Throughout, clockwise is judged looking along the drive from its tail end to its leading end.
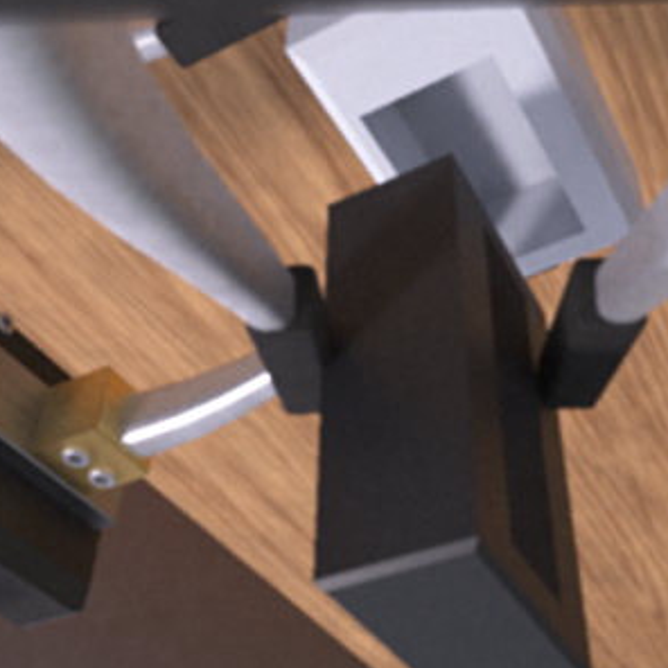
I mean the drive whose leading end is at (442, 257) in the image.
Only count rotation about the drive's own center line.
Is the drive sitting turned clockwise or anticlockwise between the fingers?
anticlockwise
